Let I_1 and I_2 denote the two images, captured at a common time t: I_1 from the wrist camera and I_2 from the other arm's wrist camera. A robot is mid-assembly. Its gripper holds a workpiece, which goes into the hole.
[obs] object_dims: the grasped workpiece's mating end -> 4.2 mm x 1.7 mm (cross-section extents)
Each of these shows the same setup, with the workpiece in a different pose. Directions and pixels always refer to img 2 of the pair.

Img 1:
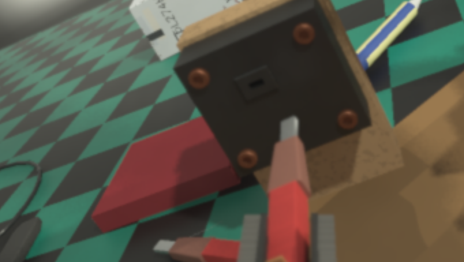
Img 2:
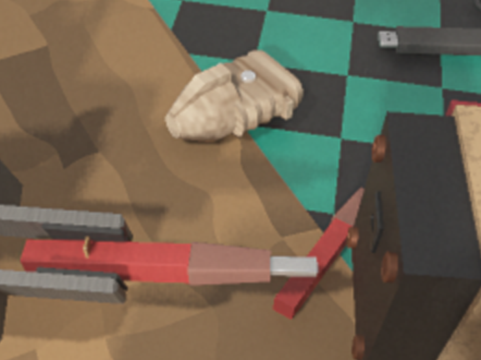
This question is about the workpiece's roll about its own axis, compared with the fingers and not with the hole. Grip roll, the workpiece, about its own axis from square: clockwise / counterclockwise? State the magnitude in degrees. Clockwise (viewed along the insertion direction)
27.0 degrees counterclockwise

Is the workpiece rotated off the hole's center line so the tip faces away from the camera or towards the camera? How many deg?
3.4 degrees towards

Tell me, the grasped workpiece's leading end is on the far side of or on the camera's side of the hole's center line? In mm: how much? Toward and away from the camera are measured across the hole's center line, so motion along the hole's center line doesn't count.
3 mm to the far side

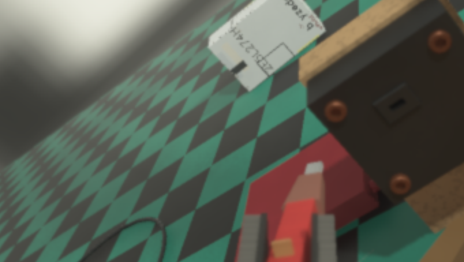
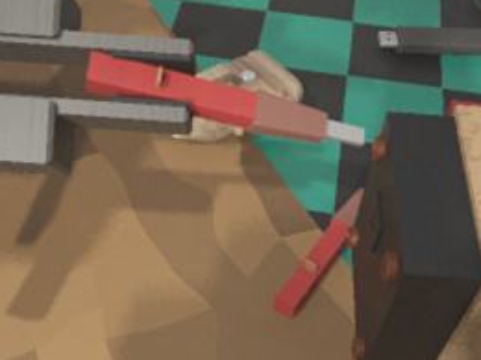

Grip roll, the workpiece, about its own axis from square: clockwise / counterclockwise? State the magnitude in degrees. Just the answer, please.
13.2 degrees counterclockwise

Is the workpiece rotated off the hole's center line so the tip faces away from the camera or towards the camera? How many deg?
12.6 degrees away

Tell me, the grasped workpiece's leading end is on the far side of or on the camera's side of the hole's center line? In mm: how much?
21 mm to the far side

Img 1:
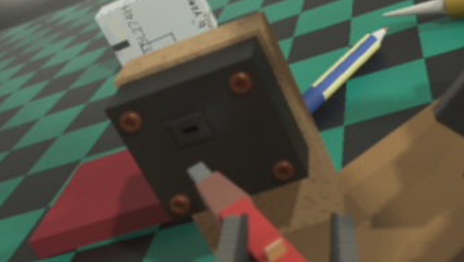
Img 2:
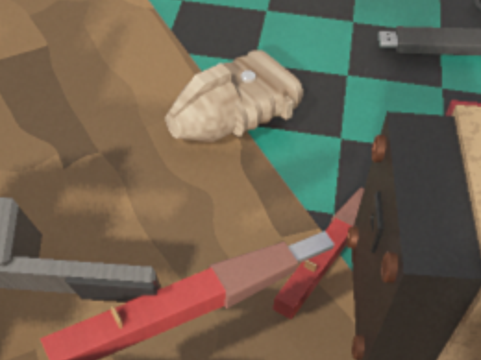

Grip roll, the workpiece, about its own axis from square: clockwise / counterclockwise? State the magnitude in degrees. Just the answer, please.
19.6 degrees counterclockwise

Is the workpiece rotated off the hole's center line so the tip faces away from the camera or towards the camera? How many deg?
21.4 degrees away

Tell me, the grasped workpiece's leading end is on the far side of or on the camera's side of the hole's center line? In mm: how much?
5 mm to the far side
